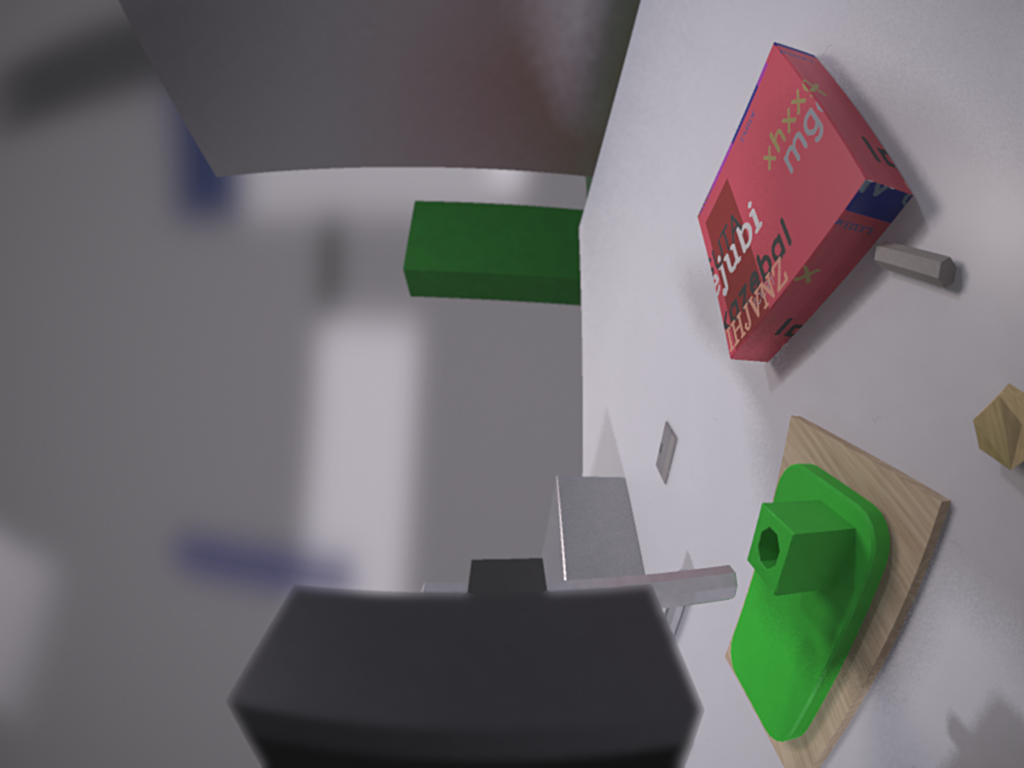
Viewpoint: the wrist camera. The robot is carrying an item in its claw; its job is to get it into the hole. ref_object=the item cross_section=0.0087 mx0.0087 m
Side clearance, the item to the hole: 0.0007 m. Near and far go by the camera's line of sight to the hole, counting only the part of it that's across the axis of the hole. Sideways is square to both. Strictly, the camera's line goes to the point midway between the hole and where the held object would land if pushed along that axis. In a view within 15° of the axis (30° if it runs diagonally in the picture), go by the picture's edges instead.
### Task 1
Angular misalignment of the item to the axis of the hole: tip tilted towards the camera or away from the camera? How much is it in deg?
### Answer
3° towards

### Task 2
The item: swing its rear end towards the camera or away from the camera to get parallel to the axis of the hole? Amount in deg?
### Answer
3° towards

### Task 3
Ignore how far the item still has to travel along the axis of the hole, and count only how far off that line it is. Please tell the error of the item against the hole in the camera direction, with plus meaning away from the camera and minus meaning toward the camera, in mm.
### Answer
+7.0 mm

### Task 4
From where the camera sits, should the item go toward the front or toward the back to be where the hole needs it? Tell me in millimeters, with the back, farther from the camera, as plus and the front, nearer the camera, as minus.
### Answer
-7.0 mm

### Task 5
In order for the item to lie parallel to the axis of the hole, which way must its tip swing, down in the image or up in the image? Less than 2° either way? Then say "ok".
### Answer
down

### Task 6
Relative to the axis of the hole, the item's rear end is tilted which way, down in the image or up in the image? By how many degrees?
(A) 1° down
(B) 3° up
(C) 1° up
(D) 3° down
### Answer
D
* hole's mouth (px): (768, 548)
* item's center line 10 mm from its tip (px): (694, 587)
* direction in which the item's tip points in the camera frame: [1.00, -0.02, 0.01]
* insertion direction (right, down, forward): [1.00, 0.05, 0.03]
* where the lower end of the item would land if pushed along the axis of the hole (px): (755, 579)
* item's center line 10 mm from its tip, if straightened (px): (695, 584)
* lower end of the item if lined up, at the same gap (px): (742, 550)
